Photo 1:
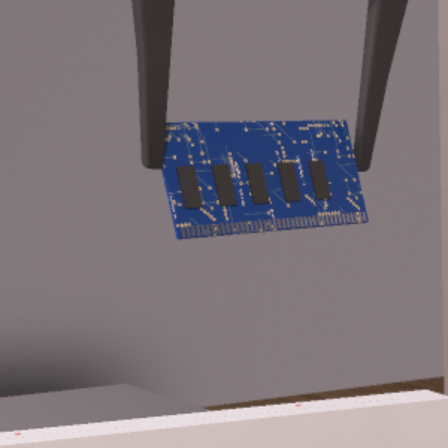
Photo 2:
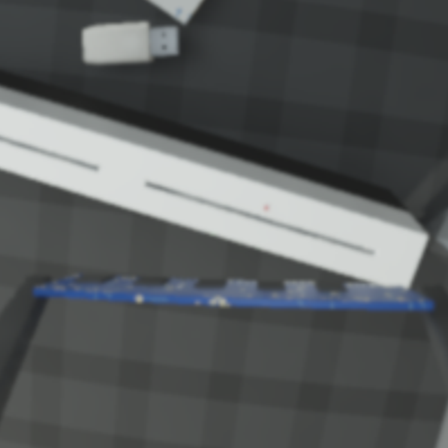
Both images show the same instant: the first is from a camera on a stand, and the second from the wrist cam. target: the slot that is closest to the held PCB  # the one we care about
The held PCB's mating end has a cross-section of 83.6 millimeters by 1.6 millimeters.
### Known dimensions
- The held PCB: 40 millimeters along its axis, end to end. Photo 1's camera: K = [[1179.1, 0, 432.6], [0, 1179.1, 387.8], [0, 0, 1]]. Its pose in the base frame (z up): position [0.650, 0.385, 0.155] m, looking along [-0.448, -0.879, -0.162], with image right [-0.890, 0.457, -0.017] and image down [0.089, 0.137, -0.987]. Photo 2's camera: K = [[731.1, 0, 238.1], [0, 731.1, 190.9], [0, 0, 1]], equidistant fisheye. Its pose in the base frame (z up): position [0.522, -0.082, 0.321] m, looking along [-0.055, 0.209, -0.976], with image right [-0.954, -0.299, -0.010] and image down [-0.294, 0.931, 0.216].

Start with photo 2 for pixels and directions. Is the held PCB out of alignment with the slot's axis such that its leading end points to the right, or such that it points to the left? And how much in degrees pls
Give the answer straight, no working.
2° right
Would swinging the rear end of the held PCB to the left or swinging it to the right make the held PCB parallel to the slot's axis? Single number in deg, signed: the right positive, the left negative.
2
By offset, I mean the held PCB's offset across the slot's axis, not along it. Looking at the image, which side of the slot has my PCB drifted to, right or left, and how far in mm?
Left, 7.5 mm
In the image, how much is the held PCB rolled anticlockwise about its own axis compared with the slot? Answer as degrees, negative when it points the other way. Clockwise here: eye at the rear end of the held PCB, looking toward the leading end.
16
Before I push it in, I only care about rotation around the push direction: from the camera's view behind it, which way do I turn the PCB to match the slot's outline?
Clockwise
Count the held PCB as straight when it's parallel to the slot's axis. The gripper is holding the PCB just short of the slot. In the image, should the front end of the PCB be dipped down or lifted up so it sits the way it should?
up
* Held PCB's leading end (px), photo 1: (279, 230)
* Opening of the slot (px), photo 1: (301, 407)
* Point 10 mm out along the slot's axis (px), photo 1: (301, 381)
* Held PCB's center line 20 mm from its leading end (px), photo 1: (267, 176)
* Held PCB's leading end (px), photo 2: (238, 283)
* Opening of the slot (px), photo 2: (262, 219)
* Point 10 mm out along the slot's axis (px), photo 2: (263, 226)
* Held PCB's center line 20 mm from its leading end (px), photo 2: (235, 291)
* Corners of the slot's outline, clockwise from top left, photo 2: (150, 181), (372, 249), (370, 255), (149, 187)
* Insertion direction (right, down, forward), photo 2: [0.01, -0.22, 0.98]
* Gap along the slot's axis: 66.0 mm
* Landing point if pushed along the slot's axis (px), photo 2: (240, 219)
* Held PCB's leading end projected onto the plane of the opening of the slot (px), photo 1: (285, 410)
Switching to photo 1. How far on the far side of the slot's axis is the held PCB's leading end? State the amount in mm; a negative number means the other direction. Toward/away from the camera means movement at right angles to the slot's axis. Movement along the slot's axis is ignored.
-4.5
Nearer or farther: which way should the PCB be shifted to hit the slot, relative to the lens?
Farther
